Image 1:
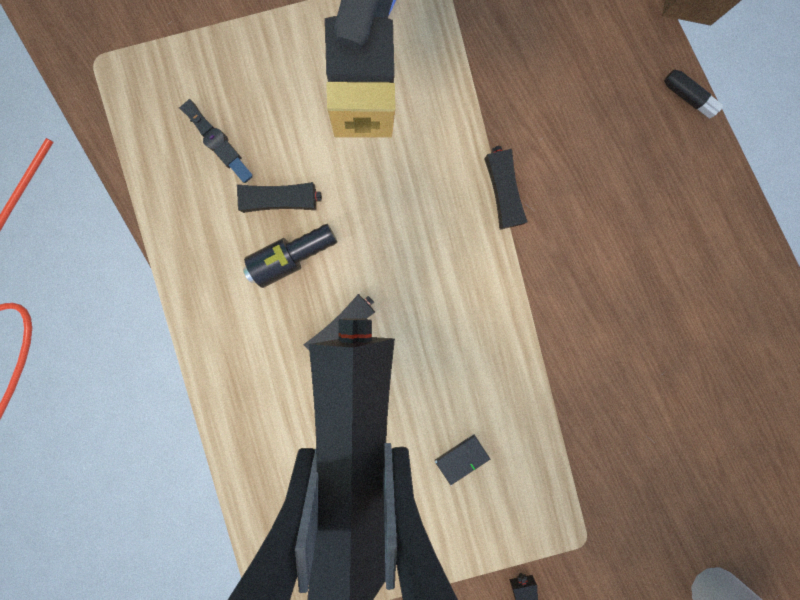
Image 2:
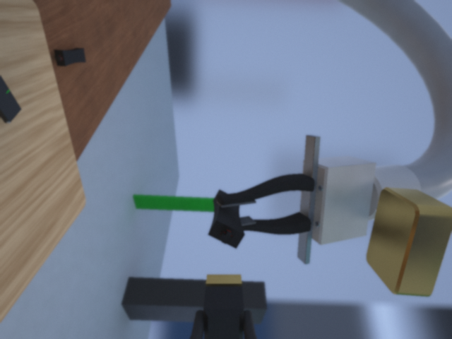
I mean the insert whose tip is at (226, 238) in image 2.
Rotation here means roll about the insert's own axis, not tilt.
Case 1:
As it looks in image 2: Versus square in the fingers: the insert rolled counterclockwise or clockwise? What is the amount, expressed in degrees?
28° clockwise
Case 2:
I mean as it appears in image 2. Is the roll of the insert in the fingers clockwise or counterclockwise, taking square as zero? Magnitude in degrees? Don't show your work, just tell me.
28° clockwise
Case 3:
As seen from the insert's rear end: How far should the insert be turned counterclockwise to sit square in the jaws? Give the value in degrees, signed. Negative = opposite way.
-28
